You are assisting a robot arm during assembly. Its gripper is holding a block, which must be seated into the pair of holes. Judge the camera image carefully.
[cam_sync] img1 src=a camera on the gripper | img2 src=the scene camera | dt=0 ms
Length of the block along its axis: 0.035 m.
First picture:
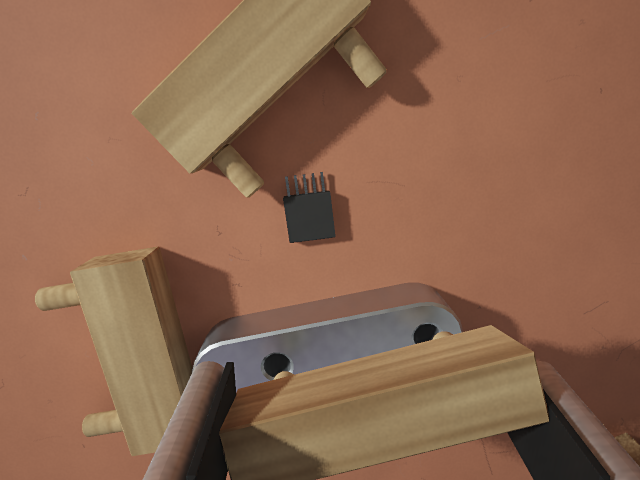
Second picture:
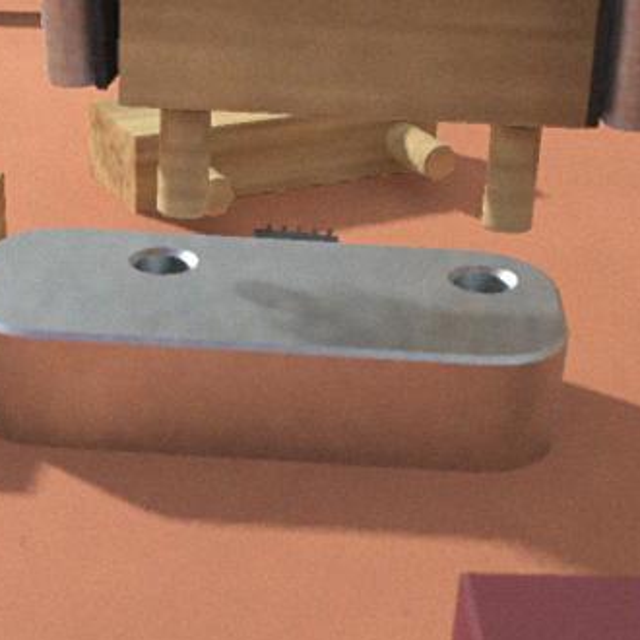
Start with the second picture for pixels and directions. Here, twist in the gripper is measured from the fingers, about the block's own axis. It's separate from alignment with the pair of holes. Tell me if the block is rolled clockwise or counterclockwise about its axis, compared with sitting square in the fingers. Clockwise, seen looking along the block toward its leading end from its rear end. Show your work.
Across its leading end, its midline runs from (158, 213) to (530, 230)
Square in the fingers, that would run from (165, 206) to (532, 239)
So it's rolled about 14° counterclockwise
Answer: counterclockwise

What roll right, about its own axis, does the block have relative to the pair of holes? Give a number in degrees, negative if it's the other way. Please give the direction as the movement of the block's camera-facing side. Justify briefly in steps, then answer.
Across its leading end, its midline runs from (158, 213) to (530, 230)
Matched to the pair of holes, that would run from (158, 211) to (531, 232)
So it's rolled about 3° right
Answer: 3

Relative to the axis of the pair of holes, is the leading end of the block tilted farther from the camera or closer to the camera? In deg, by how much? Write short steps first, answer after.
If it were straight, the block would be seen about 68° from end-on
It's seen about 81° from end-on
Its rear end leans 81 - 68 = 13° farther from the camera, so its leading end points closer to the camera
Answer: closer, 13 degrees

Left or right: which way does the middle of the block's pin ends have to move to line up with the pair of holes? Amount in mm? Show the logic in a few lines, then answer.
Leading end at (344, 222), pair of holes at (322, 270)
Gap along the axis ≈ 7.0 mm
Pushed straight in, it lands at (341, 270)
Its miss has a component of 19.0 px right
Scale that way ≈ 7.33 px/mm
Offset = 19.0 / 7.33 = 2.6 mm
Answer: left, 2.6 mm
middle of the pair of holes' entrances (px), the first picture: (352, 352)
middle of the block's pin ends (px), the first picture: (364, 363)
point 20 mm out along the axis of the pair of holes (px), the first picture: (361, 395)
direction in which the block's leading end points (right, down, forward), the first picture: [0.00, -0.05, 1.00]
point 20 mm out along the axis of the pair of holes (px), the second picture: (331, 127)
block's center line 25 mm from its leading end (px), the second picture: (357, 28)
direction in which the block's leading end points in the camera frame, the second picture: [-0.05, 0.94, 0.34]
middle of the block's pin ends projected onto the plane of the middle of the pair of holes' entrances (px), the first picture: (361, 349)
